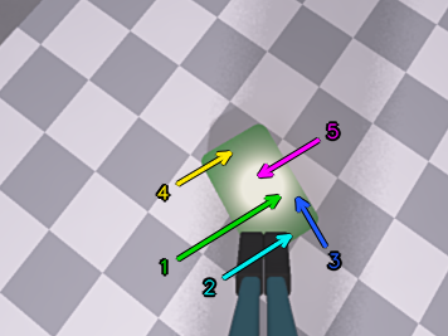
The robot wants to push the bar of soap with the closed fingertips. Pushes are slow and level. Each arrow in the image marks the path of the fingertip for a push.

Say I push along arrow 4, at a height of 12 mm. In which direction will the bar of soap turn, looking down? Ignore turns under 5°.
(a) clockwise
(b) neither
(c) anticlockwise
a
